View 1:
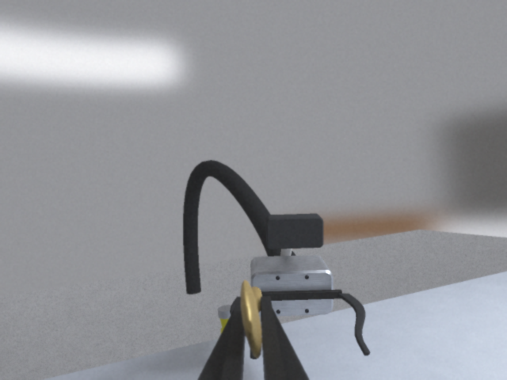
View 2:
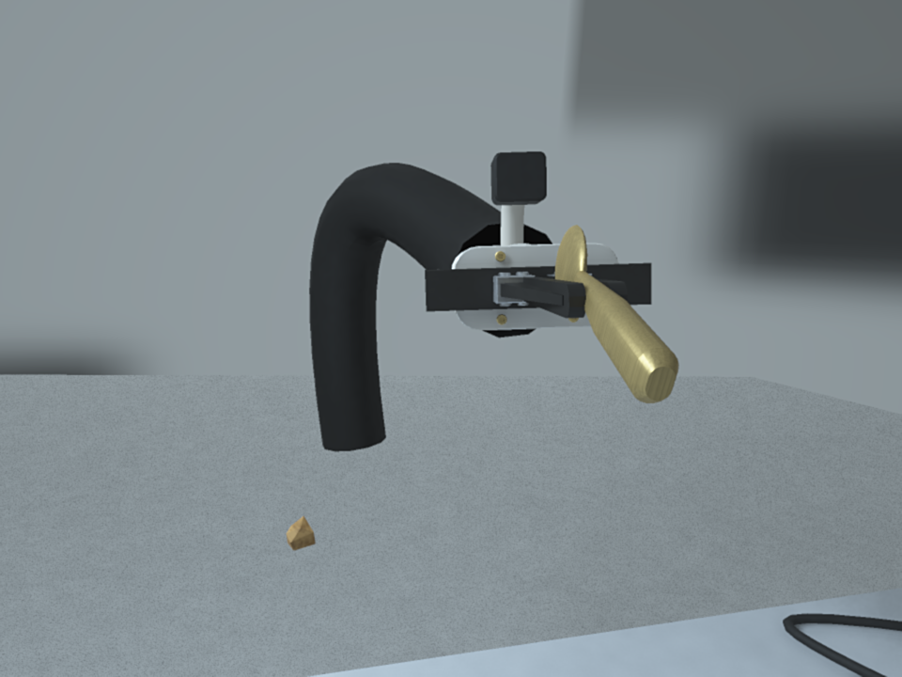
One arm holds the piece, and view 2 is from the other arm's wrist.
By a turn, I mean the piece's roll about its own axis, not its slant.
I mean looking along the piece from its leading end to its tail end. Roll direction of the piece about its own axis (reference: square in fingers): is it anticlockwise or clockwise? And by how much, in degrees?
11° clockwise

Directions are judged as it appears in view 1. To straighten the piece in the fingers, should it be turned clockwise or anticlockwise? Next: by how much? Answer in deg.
11° clockwise

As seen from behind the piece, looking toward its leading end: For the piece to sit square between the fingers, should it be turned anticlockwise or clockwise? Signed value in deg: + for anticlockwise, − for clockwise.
-11

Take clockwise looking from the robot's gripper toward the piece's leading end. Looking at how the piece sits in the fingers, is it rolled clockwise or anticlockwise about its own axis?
Anticlockwise
